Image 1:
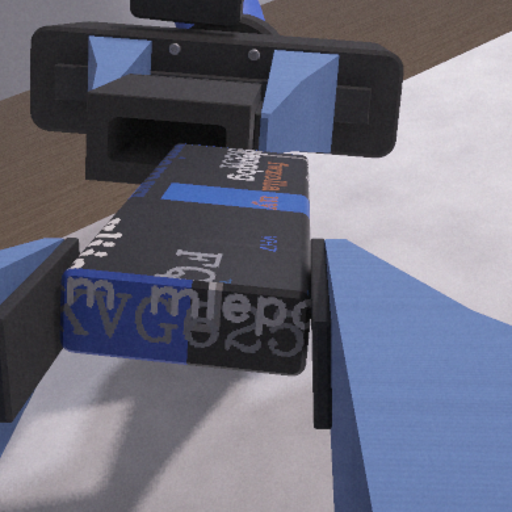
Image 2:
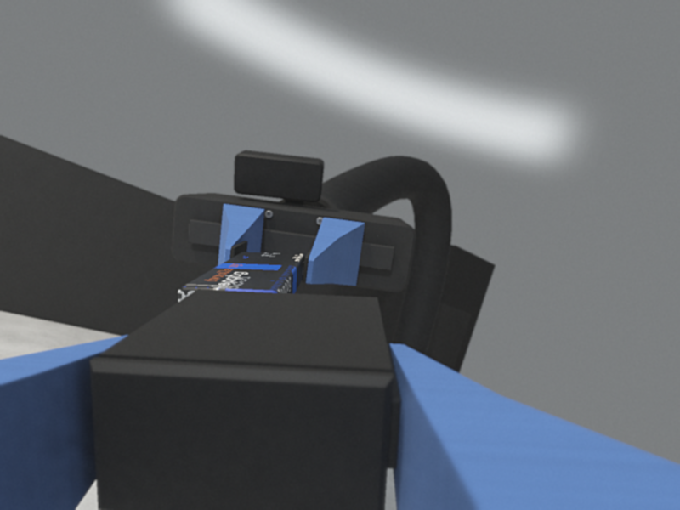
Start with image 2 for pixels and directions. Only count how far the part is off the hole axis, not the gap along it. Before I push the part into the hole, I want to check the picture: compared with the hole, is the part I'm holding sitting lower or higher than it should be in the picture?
higher
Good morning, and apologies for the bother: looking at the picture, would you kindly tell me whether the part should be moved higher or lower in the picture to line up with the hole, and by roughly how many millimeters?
Lower, by 1.4 mm
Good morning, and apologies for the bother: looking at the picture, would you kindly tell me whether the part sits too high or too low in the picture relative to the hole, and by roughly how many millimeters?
Too high, by 1.4 mm
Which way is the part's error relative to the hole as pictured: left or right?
Left
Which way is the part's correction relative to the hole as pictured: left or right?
Right
